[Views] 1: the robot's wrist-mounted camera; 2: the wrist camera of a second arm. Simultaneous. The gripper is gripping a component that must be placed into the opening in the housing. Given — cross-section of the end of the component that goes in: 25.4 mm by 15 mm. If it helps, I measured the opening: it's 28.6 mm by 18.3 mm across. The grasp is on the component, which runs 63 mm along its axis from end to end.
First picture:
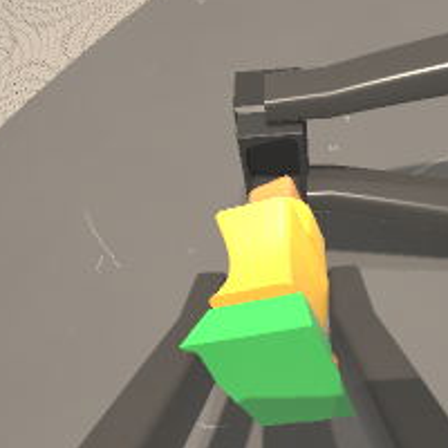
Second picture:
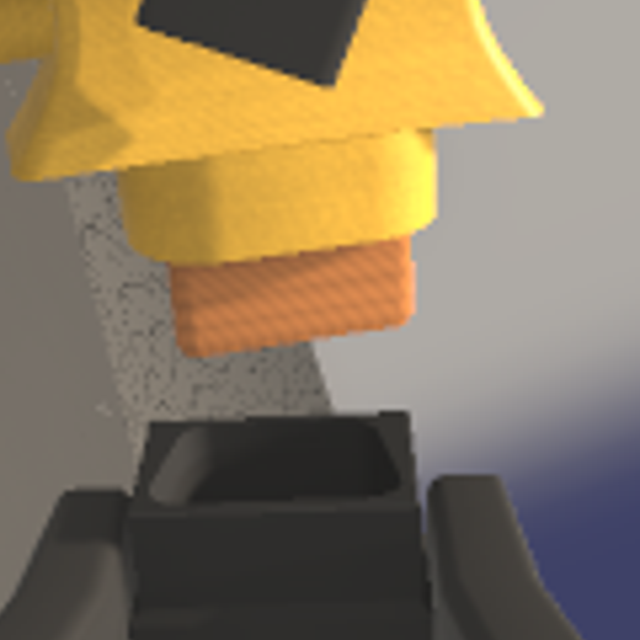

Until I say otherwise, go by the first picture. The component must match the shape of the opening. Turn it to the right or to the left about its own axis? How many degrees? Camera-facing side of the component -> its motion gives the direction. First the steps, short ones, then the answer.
Across its tip, its midline runs from [259, 210] to [301, 200]
Matched to the opening, that would run from [258, 206] to [302, 204]
So it's rolled about 14° to the left
So: Right, 14 degrees

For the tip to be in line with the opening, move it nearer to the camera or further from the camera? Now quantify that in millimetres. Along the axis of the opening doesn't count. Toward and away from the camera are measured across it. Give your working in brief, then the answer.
The first picture: tip at [280, 205], opening at [274, 169]
The second picture: tip at [284, 315], opening at [275, 459]
Let g be the gap along the axis, d the offset away from the first picture's camera, and s the offset to the right in the first picture
s ≈ 1.9 mm
In the first picture it looks 11.5 mm out along the axis: 0.7 g + 0.72 d - 0.01 s = 11.5
In the second picture it looks 2.2 mm across the axis (right is positive): -0.99 d - 0.14 s = 2.2
Solving: g = 19.0 mm, d = -2.5 mm
So: Further, 2.5 mm
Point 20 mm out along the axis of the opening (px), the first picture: [274, 212]
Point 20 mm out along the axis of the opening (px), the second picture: [263, 301]
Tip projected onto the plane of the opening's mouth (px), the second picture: [295, 467]
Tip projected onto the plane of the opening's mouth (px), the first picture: [279, 164]

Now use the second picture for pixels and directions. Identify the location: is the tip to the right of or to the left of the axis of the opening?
Right

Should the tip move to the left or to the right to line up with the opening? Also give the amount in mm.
Left, 2.2 mm
